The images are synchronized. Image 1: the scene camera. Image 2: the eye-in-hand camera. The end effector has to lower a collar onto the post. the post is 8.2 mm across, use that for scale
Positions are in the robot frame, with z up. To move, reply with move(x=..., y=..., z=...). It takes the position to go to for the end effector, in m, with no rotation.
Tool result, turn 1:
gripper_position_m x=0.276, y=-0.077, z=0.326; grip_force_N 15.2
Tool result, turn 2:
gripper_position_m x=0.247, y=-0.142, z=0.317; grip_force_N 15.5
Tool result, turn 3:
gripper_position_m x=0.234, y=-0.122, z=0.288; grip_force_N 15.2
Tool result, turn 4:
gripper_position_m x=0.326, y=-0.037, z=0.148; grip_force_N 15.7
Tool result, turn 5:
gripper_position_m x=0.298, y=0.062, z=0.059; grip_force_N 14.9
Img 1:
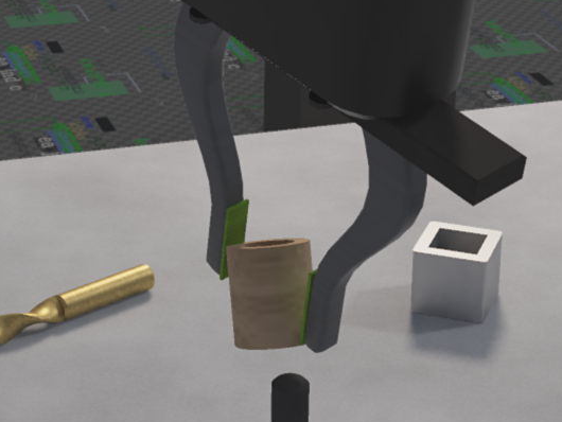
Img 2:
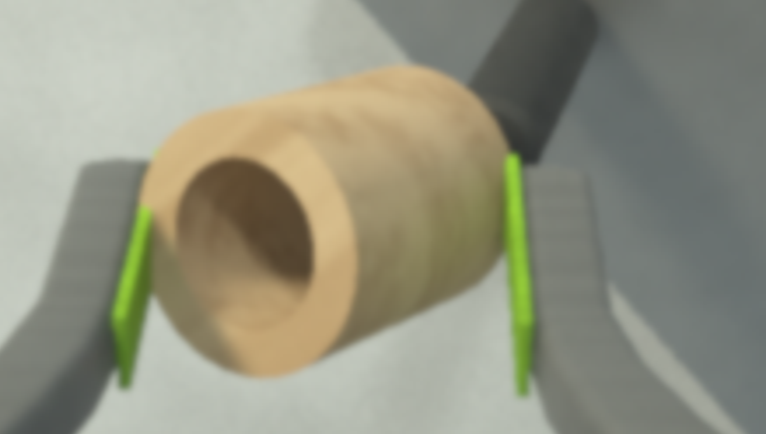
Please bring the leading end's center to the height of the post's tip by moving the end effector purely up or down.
move(x=0.298, y=0.062, z=0.051)
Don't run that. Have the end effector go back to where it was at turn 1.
move(x=0.276, y=-0.077, z=0.326)
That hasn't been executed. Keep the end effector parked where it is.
move(x=0.298, y=0.062, z=0.059)
